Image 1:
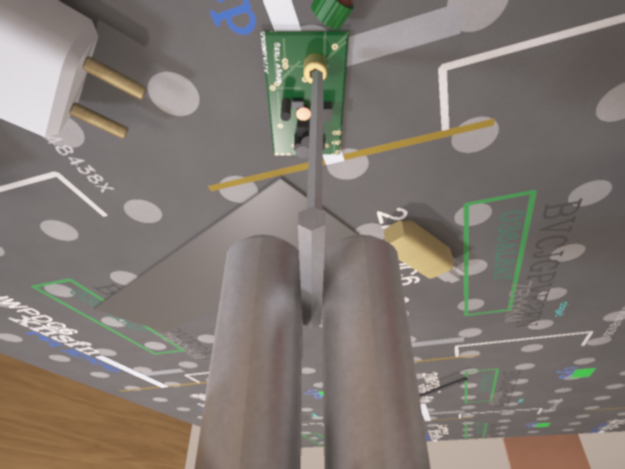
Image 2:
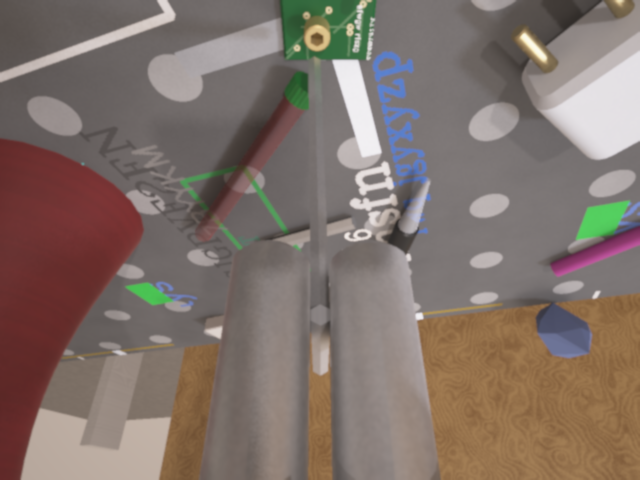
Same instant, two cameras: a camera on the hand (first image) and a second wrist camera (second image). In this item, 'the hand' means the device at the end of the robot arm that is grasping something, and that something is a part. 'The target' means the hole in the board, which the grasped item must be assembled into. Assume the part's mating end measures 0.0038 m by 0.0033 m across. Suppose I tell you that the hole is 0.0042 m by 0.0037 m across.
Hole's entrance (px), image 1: (315, 74)
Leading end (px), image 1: (317, 74)
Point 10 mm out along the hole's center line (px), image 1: (315, 93)
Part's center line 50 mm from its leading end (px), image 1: (314, 204)
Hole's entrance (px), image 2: (316, 39)
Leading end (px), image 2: (314, 62)
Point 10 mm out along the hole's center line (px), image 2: (316, 59)
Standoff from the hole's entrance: 5.8 mm
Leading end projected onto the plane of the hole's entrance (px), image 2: (314, 50)
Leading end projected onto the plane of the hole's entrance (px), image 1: (317, 64)
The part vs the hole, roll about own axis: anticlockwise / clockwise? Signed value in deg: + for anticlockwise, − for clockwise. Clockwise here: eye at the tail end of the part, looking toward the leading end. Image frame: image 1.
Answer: 0
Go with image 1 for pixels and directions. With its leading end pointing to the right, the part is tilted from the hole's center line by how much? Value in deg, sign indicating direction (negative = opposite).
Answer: 1
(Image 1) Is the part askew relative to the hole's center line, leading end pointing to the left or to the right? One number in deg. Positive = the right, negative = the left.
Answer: 1
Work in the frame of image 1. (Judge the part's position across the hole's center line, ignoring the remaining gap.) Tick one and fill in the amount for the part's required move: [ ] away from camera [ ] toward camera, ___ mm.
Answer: Away from camera, 3.3 mm
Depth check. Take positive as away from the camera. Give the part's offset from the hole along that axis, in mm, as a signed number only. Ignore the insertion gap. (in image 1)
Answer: -3.3
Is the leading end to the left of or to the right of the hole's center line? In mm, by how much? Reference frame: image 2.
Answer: Left, 0.6 mm
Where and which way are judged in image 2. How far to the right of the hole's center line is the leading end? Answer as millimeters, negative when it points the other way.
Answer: -0.6
